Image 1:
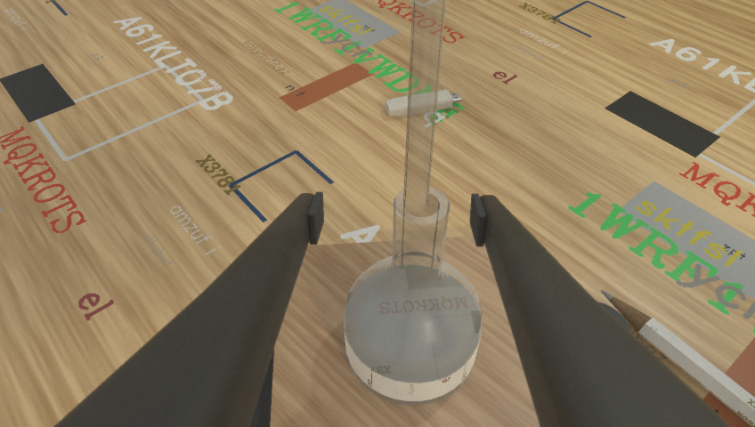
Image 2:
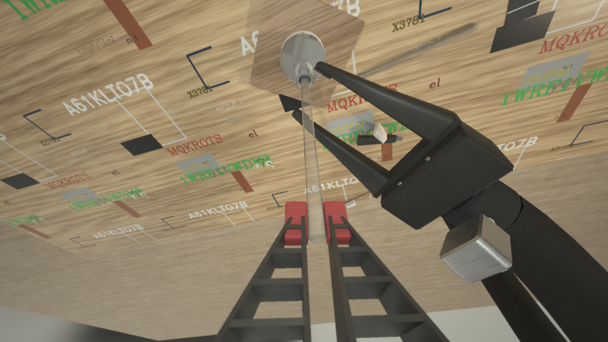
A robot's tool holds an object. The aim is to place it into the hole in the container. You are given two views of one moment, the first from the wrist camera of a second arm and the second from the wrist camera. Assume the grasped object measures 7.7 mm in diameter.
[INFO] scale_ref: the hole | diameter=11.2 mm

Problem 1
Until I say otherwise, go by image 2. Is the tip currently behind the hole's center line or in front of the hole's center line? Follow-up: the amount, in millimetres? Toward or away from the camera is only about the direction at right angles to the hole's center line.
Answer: behind, 2.1 mm
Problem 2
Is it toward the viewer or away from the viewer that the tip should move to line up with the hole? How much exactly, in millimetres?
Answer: toward, 2.1 mm
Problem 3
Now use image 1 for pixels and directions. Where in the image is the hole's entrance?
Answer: [421, 203]
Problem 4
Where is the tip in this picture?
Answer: [415, 203]
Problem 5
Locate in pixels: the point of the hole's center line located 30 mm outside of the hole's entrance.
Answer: [427, 128]
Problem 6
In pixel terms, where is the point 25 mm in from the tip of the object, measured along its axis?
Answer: [419, 141]
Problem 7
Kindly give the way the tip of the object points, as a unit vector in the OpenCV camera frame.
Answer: [0.00, 0.68, 0.73]
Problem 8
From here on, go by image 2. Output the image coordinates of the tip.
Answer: [304, 82]
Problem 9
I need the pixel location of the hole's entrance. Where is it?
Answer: [304, 80]
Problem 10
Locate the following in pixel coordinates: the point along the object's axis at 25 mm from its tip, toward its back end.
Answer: [305, 93]
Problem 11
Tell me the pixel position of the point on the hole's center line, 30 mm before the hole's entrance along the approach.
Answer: [305, 93]
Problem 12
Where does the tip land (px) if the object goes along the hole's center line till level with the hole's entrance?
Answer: [304, 82]
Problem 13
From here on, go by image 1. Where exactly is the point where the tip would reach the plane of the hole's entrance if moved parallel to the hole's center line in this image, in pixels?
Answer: [415, 205]
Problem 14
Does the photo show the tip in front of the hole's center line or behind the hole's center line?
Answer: in front
